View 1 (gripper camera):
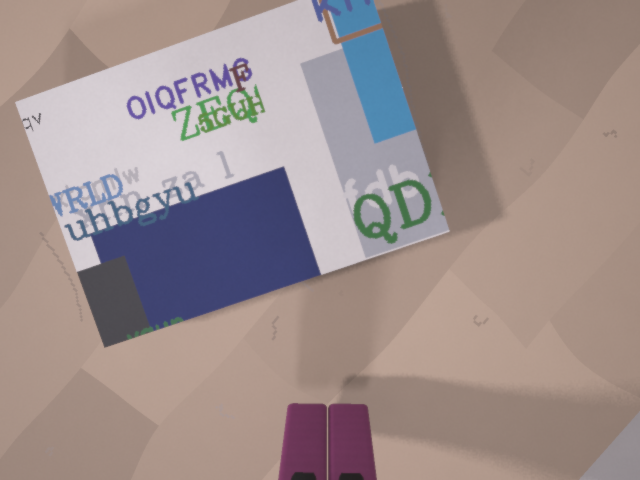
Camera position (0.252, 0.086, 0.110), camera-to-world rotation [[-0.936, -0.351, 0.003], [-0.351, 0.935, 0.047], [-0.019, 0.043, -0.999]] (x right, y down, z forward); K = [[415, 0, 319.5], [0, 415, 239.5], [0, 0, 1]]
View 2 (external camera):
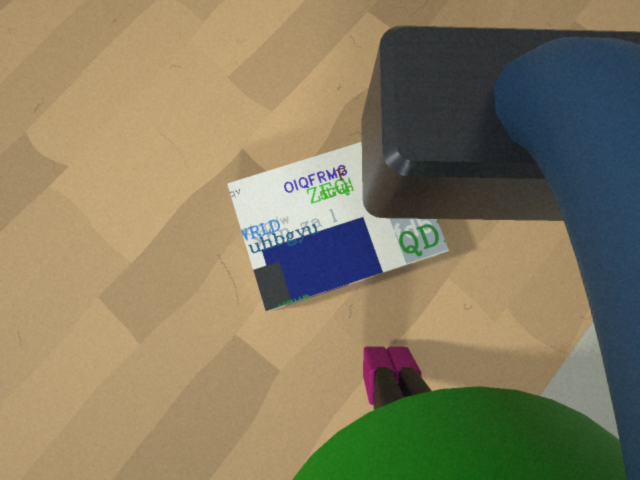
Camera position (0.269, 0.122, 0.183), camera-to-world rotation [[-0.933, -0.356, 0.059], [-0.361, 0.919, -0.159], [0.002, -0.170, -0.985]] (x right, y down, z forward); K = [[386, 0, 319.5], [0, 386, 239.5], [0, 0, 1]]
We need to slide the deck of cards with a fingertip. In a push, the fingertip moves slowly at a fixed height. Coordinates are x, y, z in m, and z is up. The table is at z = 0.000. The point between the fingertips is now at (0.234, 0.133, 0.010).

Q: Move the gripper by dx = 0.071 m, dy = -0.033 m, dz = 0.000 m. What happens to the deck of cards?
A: It slides, and turns clockwise by about 45° (seen from above).

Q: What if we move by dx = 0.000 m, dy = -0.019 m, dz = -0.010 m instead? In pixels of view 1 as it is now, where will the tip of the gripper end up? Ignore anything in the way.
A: (352, 343)

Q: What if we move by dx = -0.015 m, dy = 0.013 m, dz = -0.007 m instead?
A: (365, 477)

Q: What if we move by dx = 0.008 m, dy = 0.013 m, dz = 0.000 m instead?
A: (279, 463)
